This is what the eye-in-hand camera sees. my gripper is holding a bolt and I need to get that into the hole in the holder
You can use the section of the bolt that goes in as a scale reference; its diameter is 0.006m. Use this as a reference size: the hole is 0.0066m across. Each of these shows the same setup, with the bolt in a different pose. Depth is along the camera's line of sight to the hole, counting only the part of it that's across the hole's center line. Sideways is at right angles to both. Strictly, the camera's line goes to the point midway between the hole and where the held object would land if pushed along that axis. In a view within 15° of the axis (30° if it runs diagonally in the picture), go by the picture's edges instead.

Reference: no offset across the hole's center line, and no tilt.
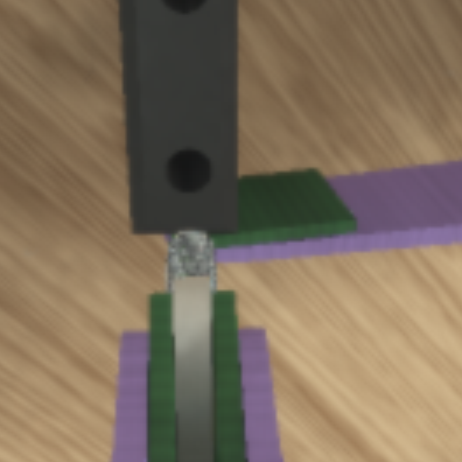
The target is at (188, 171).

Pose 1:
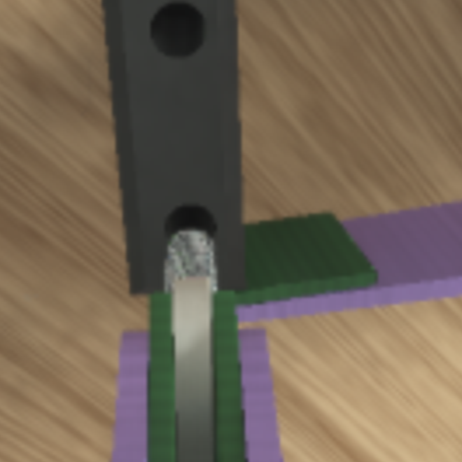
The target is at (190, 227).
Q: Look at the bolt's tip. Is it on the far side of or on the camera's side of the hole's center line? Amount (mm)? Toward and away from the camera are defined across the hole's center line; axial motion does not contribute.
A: 0 mm

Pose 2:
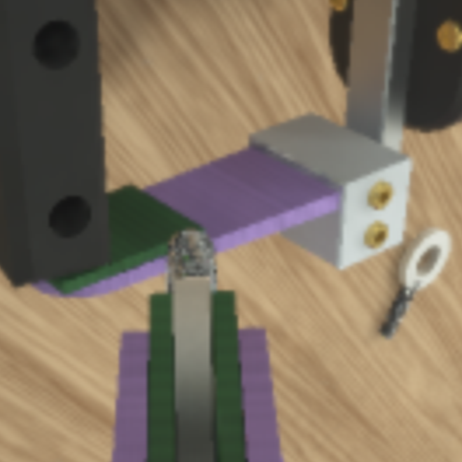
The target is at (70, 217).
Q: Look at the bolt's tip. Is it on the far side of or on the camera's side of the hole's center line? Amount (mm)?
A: camera's side, 4 mm

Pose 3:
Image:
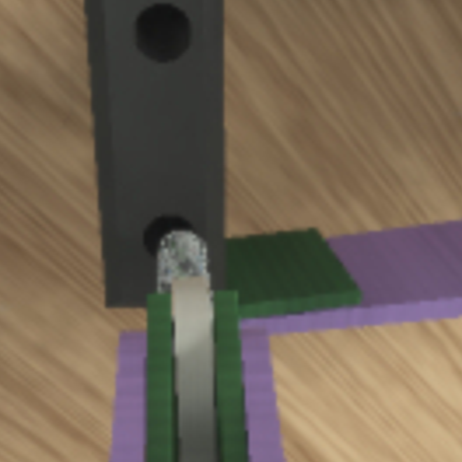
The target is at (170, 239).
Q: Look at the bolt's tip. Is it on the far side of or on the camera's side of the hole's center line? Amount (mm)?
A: far side, 1 mm

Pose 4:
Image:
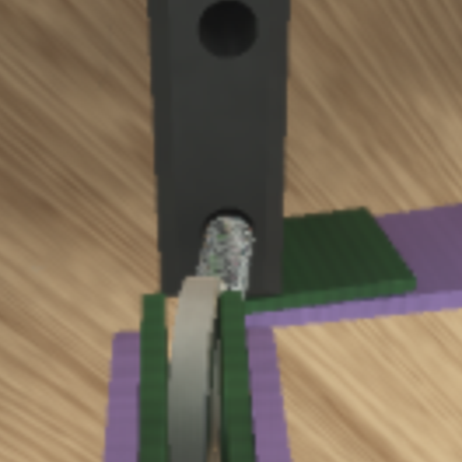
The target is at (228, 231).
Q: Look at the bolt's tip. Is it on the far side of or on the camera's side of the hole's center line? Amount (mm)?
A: 0 mm

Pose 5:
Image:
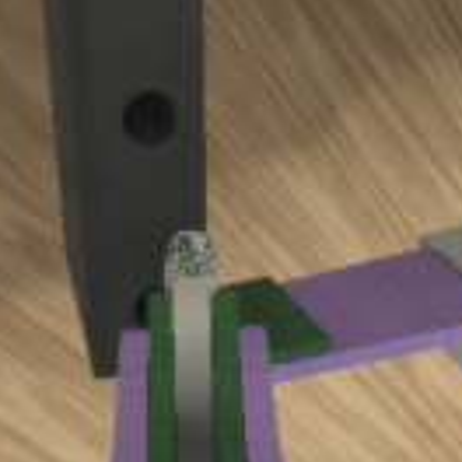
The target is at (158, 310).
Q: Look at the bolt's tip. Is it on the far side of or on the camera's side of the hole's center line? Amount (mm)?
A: camera's side, 7 mm

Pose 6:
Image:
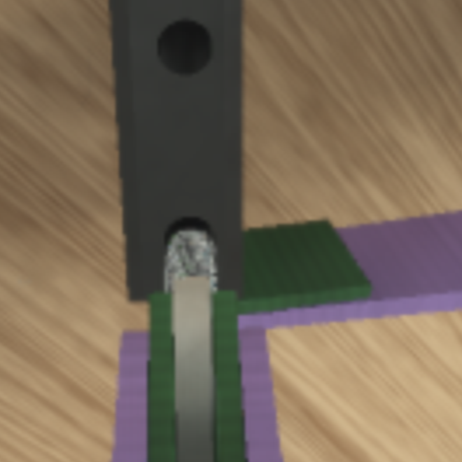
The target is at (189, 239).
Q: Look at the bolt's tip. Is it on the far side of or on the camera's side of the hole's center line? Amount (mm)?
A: camera's side, 2 mm

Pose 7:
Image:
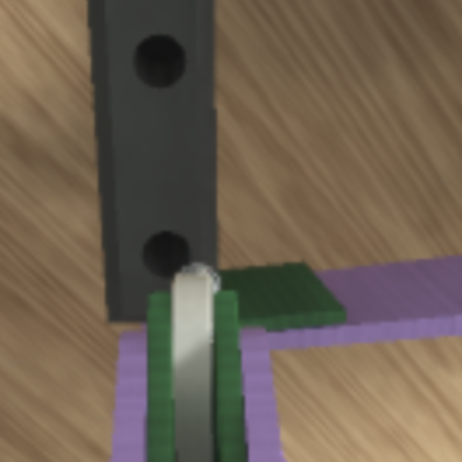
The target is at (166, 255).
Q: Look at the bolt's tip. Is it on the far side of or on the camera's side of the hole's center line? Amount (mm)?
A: 0 mm
